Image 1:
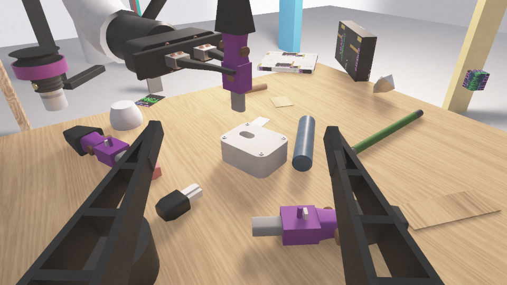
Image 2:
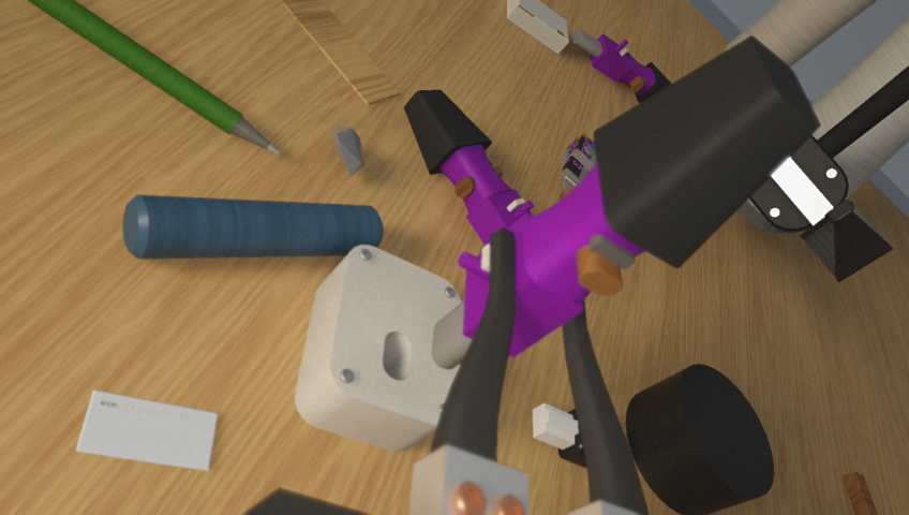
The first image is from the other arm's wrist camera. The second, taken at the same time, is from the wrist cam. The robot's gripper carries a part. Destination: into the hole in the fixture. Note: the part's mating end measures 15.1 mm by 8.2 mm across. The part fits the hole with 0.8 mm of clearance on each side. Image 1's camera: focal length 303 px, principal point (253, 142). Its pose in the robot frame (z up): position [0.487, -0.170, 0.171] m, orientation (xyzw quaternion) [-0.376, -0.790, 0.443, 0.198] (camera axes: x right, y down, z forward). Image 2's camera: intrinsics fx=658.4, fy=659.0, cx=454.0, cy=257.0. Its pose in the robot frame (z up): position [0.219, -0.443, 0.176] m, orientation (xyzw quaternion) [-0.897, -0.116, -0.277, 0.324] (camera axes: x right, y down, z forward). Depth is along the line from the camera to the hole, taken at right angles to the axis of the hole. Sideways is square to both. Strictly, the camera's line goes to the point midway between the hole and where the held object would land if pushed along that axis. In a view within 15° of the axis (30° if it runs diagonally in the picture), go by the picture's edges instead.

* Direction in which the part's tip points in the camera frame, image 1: [0.02, 0.85, 0.52]
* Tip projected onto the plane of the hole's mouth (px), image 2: (397, 381)
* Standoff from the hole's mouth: 24.5 mm
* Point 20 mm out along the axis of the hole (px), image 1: (246, 116)
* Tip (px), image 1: (238, 109)

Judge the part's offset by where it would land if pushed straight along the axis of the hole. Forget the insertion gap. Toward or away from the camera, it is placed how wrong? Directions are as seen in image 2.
Too much toward the camera

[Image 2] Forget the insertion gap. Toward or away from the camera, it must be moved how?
Away from the camera
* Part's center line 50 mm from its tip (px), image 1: (236, 56)

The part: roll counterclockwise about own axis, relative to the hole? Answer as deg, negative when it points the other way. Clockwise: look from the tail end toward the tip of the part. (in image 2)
-2
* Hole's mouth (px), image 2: (397, 355)
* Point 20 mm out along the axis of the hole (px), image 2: (434, 325)
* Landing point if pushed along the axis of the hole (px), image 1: (239, 132)
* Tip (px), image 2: (444, 345)
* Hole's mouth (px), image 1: (247, 134)
